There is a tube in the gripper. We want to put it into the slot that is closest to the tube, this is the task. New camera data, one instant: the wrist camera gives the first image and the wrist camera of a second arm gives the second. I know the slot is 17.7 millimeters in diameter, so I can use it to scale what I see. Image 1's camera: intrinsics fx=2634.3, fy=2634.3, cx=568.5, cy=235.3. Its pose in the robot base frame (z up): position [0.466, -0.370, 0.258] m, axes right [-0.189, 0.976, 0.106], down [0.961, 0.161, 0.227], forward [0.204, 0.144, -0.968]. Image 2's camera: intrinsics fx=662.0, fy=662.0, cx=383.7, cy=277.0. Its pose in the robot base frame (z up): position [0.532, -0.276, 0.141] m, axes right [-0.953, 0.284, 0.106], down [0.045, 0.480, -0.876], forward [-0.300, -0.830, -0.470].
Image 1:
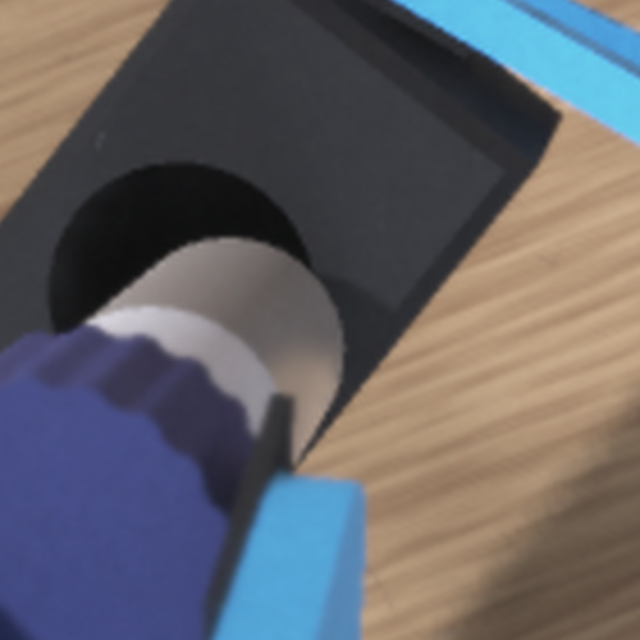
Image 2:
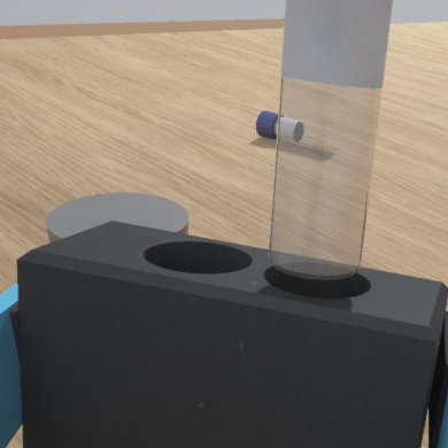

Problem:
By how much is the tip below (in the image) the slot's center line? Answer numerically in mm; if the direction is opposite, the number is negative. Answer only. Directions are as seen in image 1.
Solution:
2.7
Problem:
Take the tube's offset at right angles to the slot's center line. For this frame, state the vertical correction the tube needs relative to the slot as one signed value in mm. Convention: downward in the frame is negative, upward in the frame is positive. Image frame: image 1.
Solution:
+2.7 mm
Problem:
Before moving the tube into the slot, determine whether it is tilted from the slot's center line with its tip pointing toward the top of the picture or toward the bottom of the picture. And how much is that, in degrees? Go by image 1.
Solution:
up, 1°
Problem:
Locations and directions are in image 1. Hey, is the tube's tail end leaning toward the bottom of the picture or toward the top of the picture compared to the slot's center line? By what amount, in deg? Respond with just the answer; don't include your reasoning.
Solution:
down, 1°
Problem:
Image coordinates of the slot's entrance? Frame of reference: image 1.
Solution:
(181,296)
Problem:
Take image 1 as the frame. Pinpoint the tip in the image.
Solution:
(234,346)
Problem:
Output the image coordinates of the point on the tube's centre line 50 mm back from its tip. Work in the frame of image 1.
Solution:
(63,544)
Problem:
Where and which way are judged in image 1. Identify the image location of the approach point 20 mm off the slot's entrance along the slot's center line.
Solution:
(119,344)
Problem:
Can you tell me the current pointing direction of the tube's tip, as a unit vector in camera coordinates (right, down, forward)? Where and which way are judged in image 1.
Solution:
[0.03, -0.14, 0.99]
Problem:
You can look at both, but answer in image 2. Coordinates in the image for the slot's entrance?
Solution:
(317,279)
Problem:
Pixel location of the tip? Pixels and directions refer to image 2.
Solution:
(314,265)
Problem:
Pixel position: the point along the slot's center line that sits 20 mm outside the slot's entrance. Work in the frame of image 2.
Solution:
(331,158)
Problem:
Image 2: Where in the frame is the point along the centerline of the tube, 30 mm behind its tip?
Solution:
(333,65)
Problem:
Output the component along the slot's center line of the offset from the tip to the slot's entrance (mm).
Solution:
3.8 mm
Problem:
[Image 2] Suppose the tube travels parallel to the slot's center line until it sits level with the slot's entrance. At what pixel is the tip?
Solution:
(312,288)
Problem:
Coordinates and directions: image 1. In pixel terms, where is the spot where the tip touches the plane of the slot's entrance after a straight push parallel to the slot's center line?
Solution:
(243,337)
